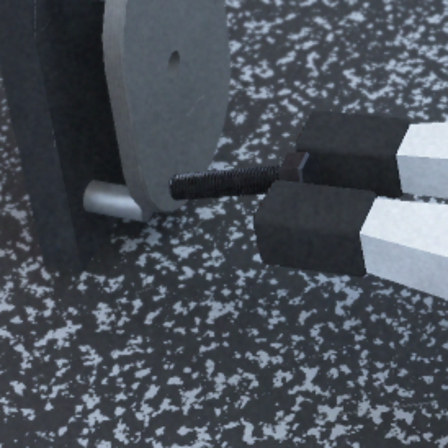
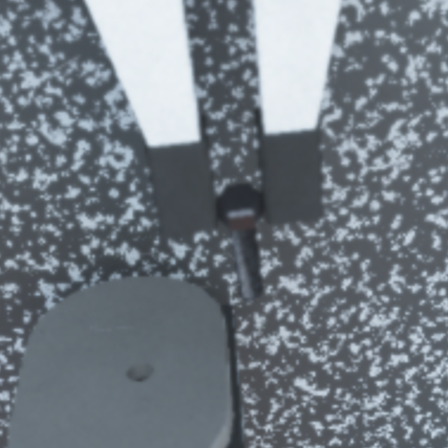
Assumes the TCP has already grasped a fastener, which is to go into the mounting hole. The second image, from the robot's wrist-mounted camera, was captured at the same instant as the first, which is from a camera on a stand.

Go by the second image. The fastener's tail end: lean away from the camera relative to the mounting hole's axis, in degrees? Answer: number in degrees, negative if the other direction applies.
-16

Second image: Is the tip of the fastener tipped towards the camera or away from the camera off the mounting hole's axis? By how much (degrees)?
away, 16°

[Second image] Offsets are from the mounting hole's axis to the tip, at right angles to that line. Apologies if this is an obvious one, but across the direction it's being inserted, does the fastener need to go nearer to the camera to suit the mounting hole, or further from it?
nearer

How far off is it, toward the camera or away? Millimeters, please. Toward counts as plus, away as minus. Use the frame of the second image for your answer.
-4.6 mm

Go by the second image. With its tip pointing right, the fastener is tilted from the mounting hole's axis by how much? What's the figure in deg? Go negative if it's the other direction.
+2

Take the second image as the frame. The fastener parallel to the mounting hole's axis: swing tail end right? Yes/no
yes
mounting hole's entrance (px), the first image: (173, 64)
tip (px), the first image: (175, 187)
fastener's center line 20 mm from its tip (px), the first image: (294, 178)
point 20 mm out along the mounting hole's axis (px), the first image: (291, 83)
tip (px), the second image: (251, 292)
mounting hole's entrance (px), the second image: (140, 371)
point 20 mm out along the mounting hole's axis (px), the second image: (118, 272)
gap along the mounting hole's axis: 8.5 mm
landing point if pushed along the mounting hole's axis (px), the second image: (256, 333)
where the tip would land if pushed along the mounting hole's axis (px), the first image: (123, 177)

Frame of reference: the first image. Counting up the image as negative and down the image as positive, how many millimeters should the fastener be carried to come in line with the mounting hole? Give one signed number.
-18.0 mm

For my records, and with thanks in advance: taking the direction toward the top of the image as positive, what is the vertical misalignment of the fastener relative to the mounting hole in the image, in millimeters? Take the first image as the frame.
-18.0 mm

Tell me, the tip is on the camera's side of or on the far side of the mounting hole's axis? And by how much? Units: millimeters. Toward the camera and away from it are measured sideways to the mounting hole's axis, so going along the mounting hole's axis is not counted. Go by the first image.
camera's side, 10.0 mm
